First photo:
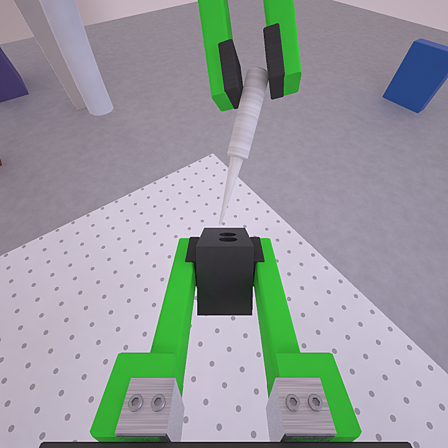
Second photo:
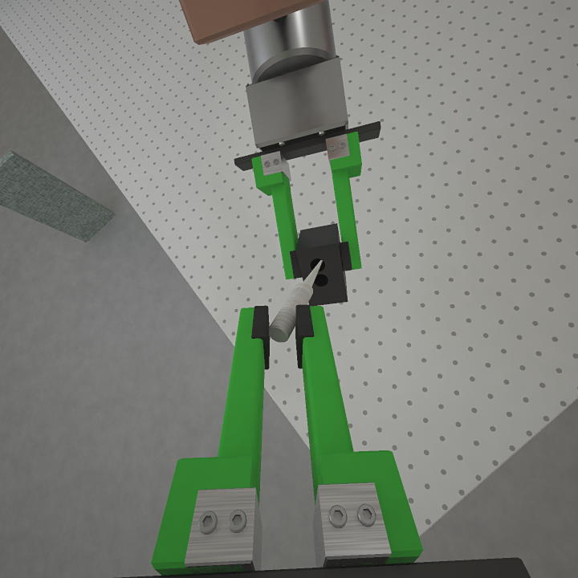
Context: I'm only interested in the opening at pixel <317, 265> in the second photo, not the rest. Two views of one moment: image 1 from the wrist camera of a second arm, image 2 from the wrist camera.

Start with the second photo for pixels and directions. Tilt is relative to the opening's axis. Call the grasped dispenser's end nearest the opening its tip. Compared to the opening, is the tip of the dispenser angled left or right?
Right.
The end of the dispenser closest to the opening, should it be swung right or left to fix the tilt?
It should be swung left.
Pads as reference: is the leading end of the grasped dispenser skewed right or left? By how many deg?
right, 23°
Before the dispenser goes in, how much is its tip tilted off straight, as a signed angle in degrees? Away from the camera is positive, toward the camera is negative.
-3°
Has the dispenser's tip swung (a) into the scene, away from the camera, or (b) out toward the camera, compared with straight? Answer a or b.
b
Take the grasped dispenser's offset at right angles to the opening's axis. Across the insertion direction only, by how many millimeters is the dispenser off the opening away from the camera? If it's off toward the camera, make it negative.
-10.7 mm
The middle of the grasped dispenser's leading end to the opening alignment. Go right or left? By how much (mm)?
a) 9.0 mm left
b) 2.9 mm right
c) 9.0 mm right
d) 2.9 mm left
d
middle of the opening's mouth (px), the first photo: [228, 239]
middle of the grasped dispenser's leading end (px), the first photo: [219, 224]
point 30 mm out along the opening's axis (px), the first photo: [228, 195]
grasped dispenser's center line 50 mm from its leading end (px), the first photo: [240, 144]
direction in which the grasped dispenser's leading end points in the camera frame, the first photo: [-0.25, 0.95, 0.19]
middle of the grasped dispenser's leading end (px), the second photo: [321, 260]
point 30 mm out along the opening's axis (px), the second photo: [316, 283]
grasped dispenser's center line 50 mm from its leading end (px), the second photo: [300, 295]
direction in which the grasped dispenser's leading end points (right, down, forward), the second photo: [0.36, -0.54, 0.76]
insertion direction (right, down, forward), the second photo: [0.12, -0.53, 0.84]
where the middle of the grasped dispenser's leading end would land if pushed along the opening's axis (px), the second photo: [321, 254]
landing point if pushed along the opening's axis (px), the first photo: [220, 243]
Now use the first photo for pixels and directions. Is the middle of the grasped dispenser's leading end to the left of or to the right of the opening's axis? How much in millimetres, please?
left, 5.4 mm
